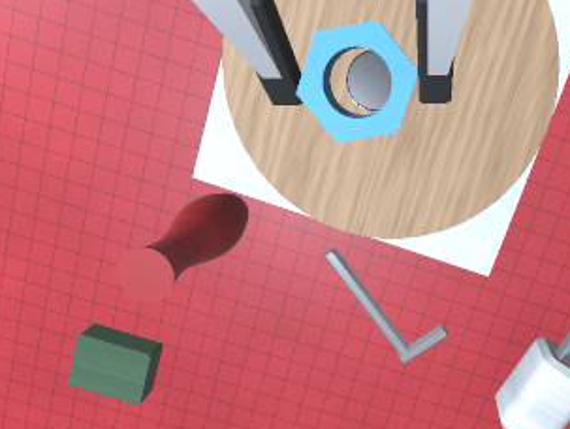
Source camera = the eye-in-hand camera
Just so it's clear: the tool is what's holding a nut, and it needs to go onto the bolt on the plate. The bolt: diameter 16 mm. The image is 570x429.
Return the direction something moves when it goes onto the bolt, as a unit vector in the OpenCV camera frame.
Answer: [0.01, -0.29, 0.96]
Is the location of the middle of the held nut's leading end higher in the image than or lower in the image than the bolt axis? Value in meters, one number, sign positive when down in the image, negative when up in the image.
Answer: 0.0002
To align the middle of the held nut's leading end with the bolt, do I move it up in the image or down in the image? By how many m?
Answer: up, 0.0002 m
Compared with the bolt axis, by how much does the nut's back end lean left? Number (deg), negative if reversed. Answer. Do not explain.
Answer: 0
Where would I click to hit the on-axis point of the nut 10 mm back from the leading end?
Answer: (358, 82)
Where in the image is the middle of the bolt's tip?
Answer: (376, 80)
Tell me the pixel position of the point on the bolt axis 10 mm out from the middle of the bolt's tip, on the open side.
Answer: (373, 81)
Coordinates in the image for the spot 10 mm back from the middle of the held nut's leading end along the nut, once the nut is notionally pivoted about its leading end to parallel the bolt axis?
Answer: (358, 82)
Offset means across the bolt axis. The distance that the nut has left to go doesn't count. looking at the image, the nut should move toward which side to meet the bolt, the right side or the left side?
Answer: the right side
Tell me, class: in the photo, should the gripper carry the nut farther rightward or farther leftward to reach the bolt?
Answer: It should carry it farther rightward.
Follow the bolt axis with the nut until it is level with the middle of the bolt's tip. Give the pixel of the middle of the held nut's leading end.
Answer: (362, 81)
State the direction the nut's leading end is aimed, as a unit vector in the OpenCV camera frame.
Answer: [0.01, -0.29, 0.96]
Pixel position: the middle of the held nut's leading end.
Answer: (362, 81)
